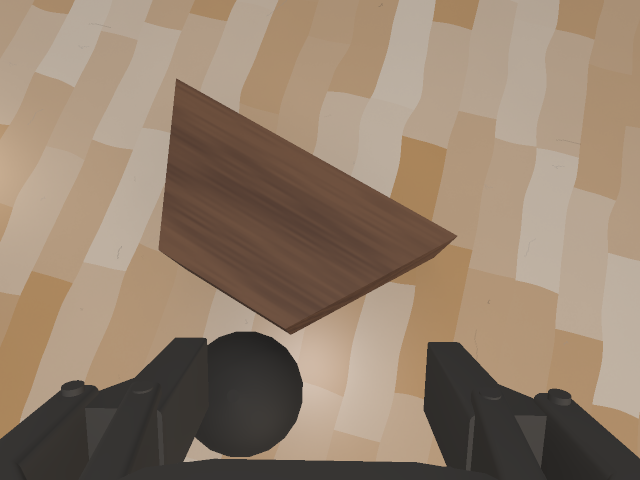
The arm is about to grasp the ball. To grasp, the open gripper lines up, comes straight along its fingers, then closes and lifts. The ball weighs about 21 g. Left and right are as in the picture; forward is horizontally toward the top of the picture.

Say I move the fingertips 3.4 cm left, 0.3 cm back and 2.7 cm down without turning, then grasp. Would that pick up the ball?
Yes

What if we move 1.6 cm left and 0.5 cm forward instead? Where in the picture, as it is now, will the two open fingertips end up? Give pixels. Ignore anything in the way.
[154, 354] and [369, 358]

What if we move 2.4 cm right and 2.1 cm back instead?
[285, 450] and [511, 454]

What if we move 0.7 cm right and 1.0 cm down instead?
[237, 372] and [440, 376]

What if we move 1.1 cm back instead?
[205, 413] and [427, 417]

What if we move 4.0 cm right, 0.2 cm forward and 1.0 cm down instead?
[340, 364] and [542, 368]
